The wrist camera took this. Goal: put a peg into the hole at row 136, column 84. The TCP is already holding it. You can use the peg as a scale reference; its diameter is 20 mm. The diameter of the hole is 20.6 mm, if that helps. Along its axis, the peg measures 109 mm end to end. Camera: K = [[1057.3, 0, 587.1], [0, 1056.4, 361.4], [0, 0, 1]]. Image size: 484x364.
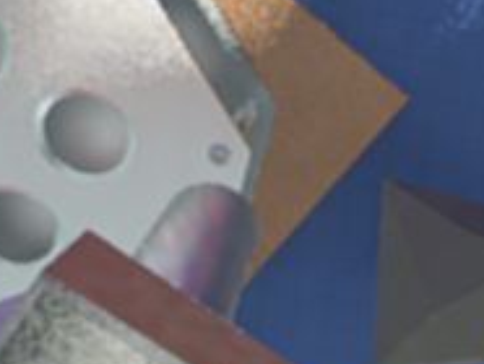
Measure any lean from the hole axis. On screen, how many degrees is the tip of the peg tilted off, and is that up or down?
7°, down
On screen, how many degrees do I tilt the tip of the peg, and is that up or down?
7°, up
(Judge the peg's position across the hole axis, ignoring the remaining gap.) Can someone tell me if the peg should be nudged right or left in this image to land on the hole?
It should be nudged left.
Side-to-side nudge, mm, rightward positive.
-39.3 mm
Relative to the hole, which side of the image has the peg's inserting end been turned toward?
Left
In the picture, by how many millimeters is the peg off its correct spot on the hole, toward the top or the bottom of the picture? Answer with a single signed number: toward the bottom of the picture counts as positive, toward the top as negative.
+7.6 mm
